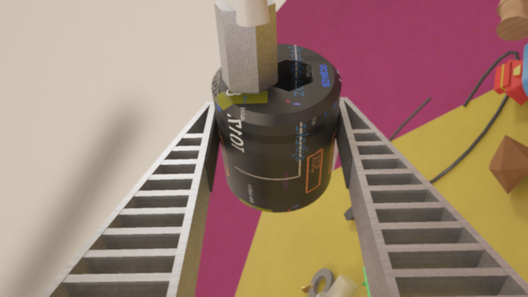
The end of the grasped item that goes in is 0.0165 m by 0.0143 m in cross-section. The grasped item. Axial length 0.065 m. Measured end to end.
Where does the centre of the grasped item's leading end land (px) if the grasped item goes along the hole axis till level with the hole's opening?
(250, 86)

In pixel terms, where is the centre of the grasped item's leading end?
(250, 82)

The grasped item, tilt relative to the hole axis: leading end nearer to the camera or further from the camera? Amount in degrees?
11 deg nearer

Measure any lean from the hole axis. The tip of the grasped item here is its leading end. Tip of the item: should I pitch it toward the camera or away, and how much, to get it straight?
Away, 11°

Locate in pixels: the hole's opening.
(288, 74)

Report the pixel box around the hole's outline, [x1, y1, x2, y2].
[263, 58, 313, 90]

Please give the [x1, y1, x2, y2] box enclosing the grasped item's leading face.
[225, 72, 275, 93]

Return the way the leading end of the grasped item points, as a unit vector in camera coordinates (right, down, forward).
[0.05, 0.82, 0.57]

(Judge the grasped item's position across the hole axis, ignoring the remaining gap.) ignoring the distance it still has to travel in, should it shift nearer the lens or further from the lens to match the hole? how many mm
further from the lens, 5.4 mm

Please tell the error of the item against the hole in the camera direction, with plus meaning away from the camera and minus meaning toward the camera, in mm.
-5.4 mm

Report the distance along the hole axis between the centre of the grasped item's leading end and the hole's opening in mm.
1.6 mm

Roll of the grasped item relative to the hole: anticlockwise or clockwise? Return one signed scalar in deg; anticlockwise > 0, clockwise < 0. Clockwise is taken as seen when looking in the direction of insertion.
20
